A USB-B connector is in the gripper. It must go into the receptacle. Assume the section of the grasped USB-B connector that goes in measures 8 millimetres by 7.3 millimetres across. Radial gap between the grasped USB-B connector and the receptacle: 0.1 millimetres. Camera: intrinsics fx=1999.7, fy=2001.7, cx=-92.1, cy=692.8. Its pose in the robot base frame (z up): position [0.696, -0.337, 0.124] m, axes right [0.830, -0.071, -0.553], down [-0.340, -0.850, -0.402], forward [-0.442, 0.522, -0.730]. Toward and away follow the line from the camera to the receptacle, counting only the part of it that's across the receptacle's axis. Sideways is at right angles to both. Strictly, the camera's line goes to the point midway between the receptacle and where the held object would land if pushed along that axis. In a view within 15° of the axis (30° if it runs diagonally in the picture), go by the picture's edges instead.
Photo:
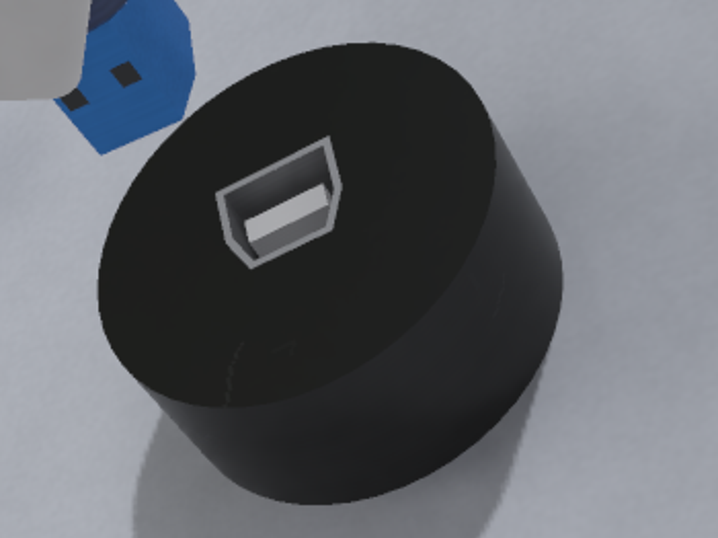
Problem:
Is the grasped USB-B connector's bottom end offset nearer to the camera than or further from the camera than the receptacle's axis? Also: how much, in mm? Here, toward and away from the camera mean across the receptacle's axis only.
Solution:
Nearer, 10.4 mm

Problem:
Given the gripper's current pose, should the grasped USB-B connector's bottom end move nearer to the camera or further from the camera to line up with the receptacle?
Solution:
Further

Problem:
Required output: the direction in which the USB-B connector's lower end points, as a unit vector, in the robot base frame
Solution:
[-0.01, 0.07, -1.00]

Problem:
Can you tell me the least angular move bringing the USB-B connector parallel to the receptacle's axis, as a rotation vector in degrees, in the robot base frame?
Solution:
[-4, 0, 0]

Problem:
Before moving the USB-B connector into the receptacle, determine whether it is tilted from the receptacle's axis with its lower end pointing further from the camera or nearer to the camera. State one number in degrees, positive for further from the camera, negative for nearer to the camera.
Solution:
4

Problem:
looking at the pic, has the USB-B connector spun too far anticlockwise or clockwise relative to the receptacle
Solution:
clockwise

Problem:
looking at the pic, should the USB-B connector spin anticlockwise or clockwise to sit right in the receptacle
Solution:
anticlockwise

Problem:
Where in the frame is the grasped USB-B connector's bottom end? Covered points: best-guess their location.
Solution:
(137, 94)

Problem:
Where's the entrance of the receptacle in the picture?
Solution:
(281, 207)

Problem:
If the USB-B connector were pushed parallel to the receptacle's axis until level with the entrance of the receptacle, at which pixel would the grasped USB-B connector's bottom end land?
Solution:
(306, 317)

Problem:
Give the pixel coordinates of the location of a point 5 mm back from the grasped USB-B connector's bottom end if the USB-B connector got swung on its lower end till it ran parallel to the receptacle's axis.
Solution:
(98, 42)
